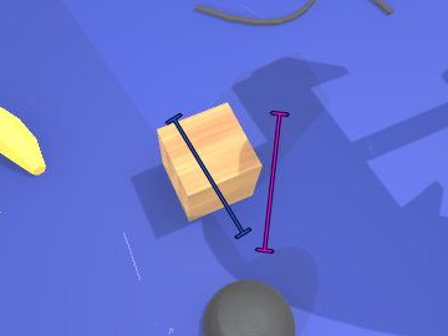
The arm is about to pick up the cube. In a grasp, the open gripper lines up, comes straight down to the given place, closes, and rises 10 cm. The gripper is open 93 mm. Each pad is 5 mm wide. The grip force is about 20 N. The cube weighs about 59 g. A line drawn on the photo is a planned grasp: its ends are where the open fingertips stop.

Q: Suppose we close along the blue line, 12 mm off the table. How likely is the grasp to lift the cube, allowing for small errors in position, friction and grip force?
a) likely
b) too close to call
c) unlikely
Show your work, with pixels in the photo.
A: Open fingertips: (173, 118) and (243, 233)
Way in: clear.
The fingers overlap it by 34 mm from their tips.
Width at the pads: 45 mm
Once gripped, the pads press on it about 5° from head-on.
Weight: about 59 g
Center of mass: (207, 164), 1 mm horizontally from the middle of where it's gripped
The pads can hold that.
Answer: a
